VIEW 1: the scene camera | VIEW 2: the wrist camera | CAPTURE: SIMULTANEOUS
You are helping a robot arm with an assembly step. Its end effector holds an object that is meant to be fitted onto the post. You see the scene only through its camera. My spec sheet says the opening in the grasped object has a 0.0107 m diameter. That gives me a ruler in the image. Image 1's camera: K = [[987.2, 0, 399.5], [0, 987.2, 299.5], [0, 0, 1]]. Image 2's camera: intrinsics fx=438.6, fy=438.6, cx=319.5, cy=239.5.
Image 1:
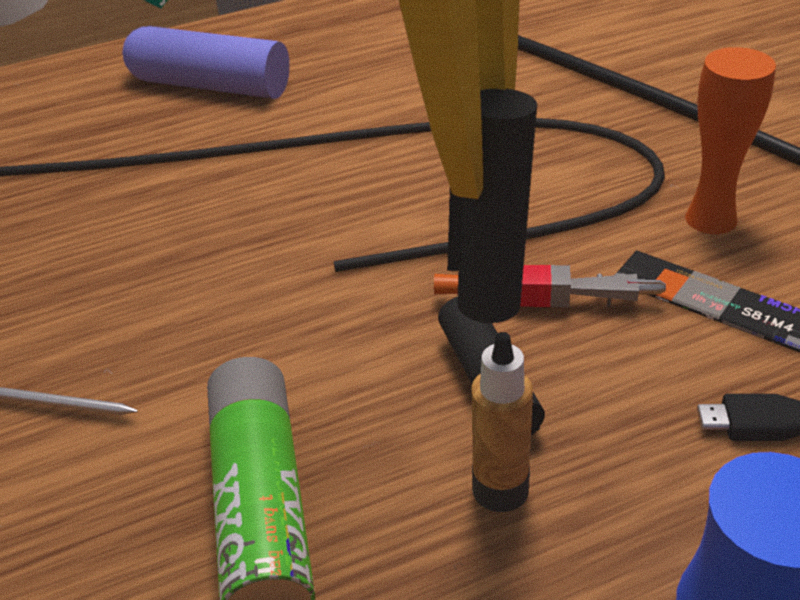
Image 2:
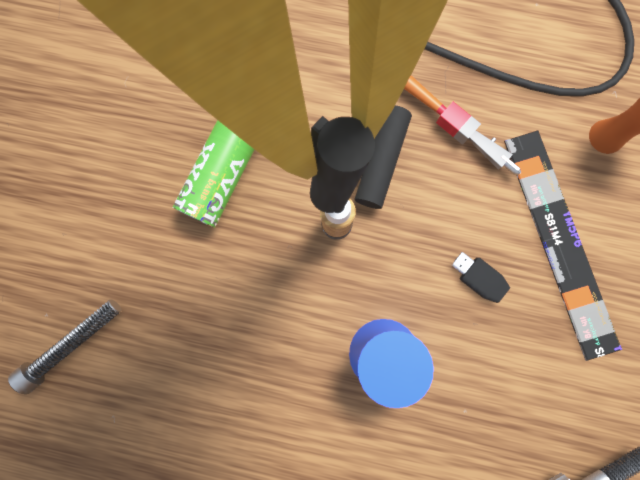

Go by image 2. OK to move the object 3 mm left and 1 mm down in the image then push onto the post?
No. That move goes the wrong way. Tilt the object's tail end 5 deg left and 2 deg down in the image, pivoting on its leading end. Shift the object 3 mm right and 1 mm down in the image. Then guide it straight on.

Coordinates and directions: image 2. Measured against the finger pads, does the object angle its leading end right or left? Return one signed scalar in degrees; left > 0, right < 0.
6

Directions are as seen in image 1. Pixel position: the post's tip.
(503, 336)

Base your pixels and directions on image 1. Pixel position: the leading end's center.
(488, 305)

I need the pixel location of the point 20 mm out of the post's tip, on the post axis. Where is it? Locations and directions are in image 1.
(504, 265)

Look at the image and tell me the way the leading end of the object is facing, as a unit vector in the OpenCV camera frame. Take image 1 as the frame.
[0.00, 0.81, 0.59]

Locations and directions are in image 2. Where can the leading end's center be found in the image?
(329, 193)

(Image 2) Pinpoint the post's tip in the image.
(338, 203)

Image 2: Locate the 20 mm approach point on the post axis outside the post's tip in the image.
(339, 190)

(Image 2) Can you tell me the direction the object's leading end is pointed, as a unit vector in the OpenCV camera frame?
[-0.06, 0.15, 0.99]

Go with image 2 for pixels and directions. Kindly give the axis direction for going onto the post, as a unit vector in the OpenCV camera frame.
[0.03, 0.11, 0.99]

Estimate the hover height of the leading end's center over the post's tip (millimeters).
10

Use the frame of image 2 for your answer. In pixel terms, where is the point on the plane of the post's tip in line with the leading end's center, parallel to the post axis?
(329, 199)

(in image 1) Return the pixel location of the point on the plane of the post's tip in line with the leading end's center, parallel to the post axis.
(488, 339)

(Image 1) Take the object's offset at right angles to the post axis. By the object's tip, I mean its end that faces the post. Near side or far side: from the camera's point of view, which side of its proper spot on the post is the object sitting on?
Near side

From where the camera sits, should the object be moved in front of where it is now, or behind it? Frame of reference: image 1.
behind
